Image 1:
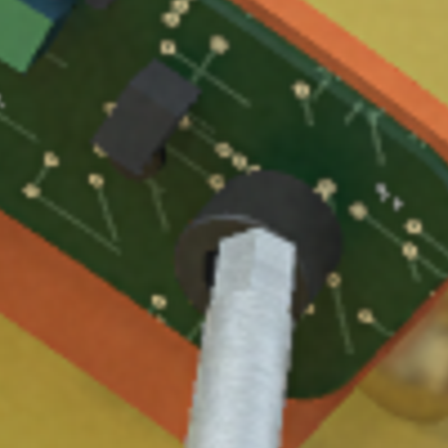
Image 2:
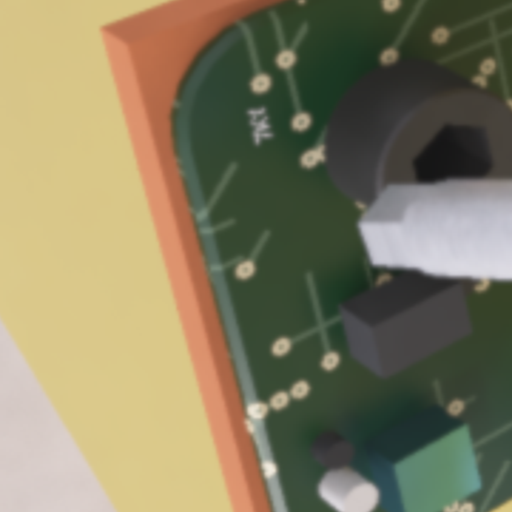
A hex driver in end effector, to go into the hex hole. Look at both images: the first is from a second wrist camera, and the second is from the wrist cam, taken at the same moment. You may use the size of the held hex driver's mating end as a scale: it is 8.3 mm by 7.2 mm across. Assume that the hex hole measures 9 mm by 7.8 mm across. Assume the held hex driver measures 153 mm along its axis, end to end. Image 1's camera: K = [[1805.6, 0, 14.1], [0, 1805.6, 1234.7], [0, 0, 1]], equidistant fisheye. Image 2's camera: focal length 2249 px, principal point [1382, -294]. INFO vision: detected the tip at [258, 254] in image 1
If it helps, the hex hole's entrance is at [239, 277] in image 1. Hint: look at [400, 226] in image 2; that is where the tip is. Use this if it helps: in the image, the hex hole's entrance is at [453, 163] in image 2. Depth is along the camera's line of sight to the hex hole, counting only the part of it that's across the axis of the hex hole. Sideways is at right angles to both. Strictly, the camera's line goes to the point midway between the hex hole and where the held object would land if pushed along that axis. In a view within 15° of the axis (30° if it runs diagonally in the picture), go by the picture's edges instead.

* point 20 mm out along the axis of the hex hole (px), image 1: [163, 375]
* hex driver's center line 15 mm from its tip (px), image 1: [244, 357]
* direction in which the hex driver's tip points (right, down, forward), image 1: [0.16, -0.95, 0.28]
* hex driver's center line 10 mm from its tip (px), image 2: [446, 227]
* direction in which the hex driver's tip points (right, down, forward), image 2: [-0.72, 0.15, 0.68]
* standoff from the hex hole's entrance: 7 mm
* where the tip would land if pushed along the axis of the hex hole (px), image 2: [366, 204]
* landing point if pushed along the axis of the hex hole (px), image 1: [281, 225]
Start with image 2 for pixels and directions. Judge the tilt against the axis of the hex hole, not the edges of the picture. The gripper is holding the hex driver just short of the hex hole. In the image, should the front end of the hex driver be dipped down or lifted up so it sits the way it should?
up
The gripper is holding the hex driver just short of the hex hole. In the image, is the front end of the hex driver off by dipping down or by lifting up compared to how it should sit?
down
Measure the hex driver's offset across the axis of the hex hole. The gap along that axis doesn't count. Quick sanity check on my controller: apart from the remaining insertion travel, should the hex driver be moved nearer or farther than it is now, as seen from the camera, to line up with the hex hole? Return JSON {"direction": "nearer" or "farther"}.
{"direction": "farther"}
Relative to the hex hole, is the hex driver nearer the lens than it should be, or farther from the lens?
Nearer
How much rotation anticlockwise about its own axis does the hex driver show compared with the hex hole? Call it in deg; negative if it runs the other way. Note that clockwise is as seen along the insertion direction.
-2
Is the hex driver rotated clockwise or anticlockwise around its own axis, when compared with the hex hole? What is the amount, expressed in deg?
2 deg clockwise
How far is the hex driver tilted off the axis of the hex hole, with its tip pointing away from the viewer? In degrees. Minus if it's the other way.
+15
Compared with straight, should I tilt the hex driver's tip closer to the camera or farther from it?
Closer to the camera.
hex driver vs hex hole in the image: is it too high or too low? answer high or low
low
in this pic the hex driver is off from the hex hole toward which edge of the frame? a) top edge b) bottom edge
b
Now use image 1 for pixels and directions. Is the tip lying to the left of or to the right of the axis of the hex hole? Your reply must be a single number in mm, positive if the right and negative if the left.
0
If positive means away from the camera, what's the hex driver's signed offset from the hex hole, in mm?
-9 mm
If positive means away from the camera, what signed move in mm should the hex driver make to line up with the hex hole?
+9 mm
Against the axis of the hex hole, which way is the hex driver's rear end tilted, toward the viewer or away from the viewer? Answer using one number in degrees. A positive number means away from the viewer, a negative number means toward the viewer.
+1
